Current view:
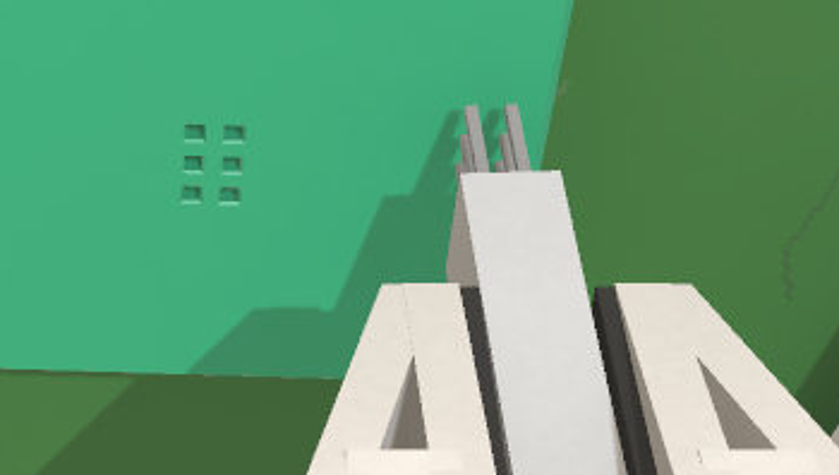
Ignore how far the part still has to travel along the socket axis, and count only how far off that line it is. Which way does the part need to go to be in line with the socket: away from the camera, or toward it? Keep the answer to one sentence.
It needs to go away from the camera.
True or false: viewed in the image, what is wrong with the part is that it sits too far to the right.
True
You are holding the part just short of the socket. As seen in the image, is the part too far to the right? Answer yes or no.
Yes
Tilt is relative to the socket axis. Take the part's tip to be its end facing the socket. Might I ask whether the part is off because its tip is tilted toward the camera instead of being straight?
Yes
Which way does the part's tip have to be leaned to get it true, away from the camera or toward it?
Away
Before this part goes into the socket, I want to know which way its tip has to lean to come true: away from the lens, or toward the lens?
Away from the lens
